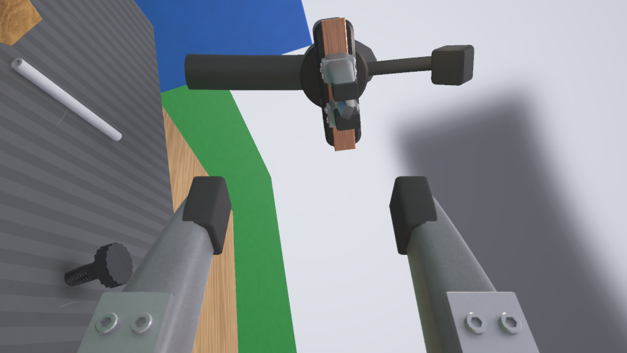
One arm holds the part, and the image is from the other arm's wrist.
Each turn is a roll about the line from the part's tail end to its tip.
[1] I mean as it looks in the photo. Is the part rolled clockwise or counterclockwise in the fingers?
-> Clockwise

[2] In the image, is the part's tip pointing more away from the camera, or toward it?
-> Toward

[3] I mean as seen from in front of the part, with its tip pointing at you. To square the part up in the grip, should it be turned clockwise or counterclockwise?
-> Counterclockwise

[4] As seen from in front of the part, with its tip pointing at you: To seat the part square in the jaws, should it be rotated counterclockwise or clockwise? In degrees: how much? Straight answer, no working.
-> Counterclockwise, 29.1°

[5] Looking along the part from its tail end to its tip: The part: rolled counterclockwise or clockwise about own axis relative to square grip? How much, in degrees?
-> Counterclockwise, 29.1°
